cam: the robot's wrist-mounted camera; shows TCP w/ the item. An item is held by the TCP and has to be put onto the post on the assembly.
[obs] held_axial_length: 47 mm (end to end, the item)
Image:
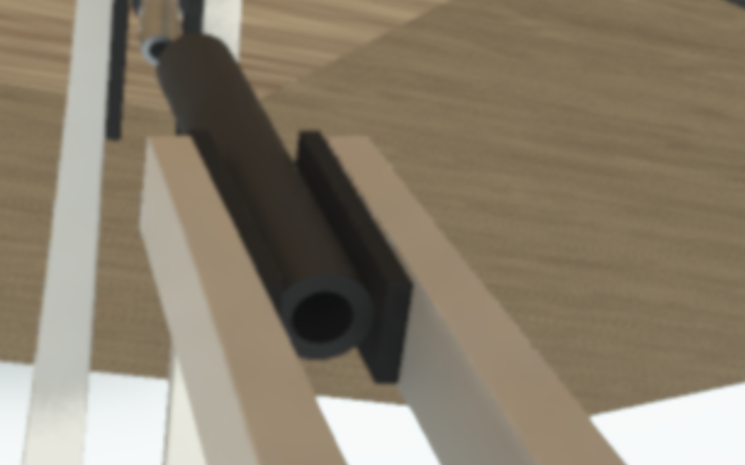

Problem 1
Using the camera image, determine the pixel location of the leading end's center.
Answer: (194,67)
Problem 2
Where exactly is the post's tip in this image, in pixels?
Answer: (159,50)
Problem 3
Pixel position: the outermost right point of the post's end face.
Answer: (176,50)
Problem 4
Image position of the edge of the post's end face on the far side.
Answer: (159,65)
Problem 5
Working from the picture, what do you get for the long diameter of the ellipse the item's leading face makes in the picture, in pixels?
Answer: 80 px
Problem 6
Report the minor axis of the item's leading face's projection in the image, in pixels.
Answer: 69 px
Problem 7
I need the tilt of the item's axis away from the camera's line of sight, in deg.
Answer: 29 deg
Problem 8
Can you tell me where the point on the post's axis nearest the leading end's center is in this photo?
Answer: (159,62)
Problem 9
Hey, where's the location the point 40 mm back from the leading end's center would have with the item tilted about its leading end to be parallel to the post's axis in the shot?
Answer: (200,273)
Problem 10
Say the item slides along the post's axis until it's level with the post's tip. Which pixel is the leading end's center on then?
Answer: (194,54)
